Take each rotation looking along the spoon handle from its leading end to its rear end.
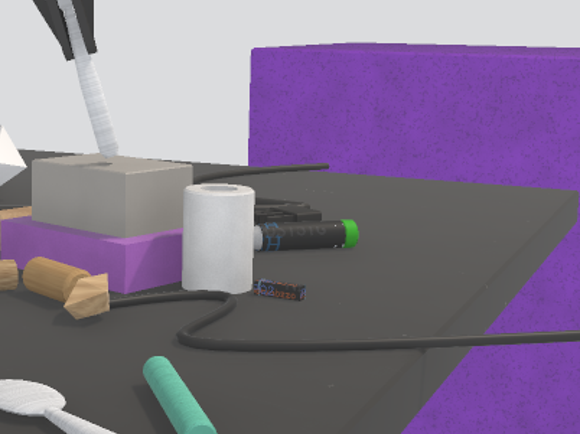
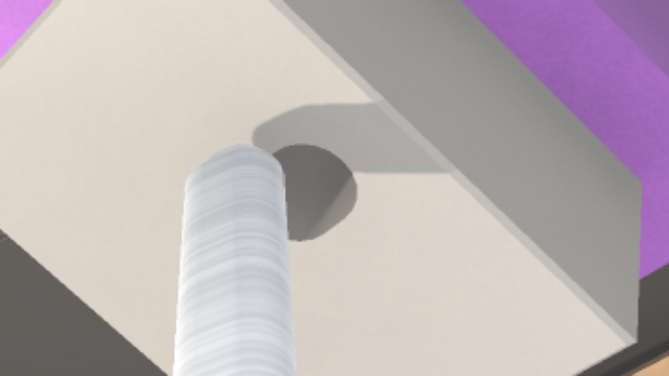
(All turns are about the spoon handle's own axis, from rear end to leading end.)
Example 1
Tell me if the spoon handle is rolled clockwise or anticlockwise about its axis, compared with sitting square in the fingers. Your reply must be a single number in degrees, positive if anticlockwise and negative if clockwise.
-28
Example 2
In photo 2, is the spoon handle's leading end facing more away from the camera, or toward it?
Away
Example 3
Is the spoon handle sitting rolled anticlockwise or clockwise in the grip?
Clockwise
